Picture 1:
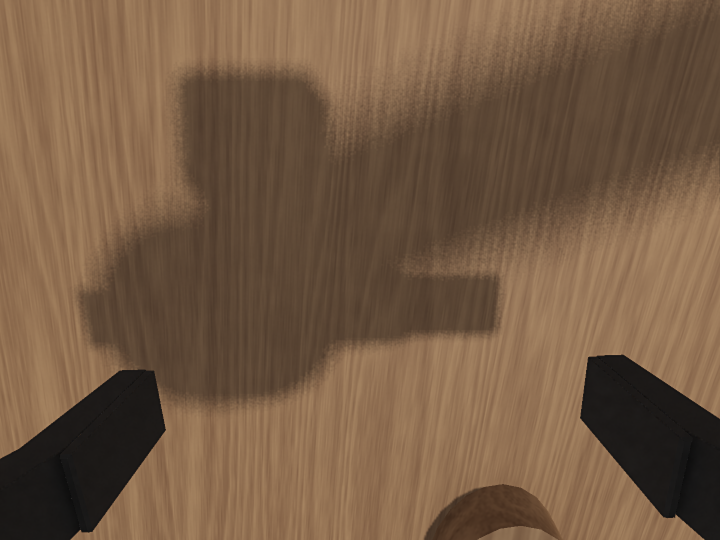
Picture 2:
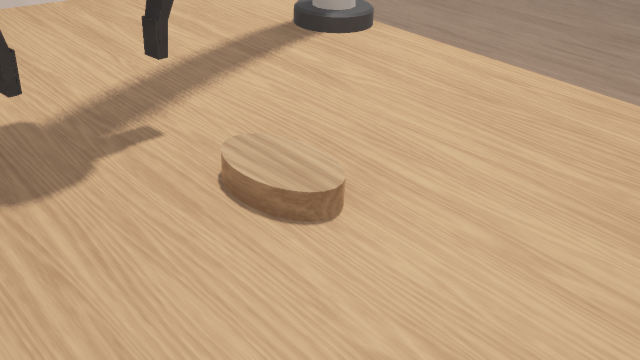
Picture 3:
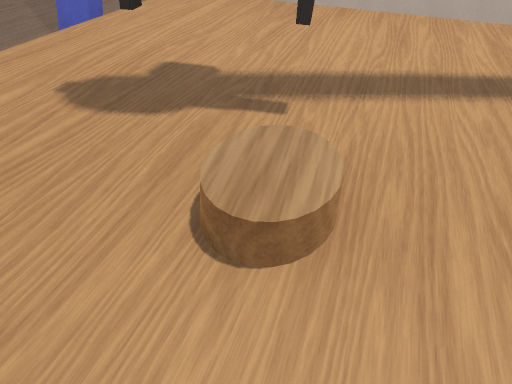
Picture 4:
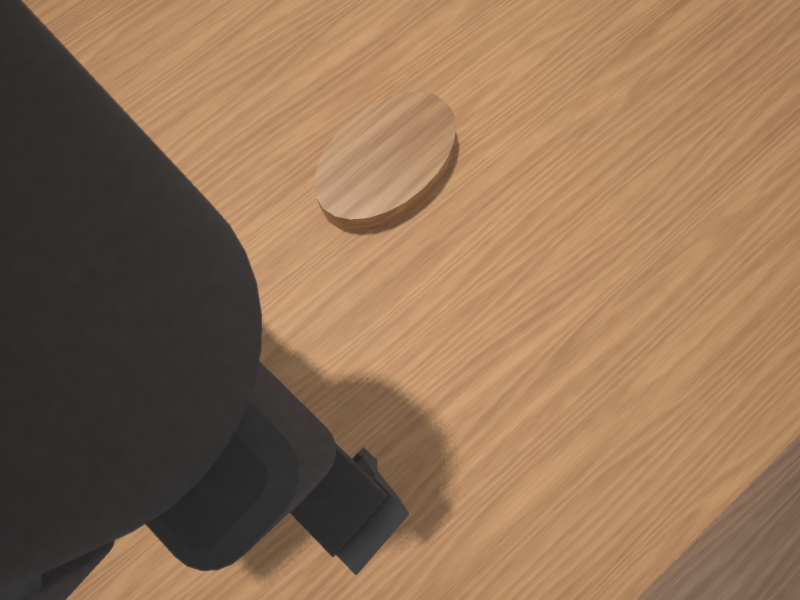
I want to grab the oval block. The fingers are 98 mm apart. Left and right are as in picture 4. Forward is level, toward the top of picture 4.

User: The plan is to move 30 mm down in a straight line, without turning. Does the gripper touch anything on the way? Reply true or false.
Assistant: false
